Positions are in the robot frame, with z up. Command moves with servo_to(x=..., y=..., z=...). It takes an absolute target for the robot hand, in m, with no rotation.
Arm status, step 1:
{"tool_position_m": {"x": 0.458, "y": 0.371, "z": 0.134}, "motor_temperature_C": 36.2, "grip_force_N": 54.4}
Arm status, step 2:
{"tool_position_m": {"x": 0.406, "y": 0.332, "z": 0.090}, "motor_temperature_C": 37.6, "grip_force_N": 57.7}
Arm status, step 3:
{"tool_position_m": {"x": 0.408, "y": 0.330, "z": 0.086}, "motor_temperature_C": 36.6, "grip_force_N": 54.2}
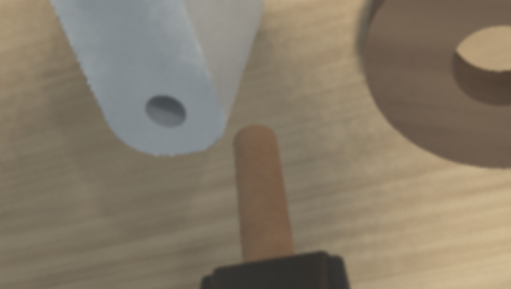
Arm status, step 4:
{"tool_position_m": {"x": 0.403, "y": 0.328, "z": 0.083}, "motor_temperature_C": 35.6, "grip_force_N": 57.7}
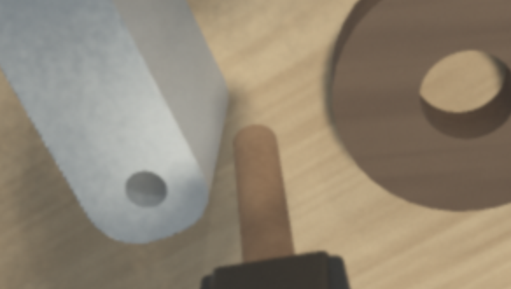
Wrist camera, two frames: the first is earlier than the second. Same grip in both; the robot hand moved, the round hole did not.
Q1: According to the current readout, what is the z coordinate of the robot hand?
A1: 0.083
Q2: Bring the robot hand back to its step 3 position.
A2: servo_to(x=0.408, y=0.330, z=0.086)
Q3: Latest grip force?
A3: 57.7 N
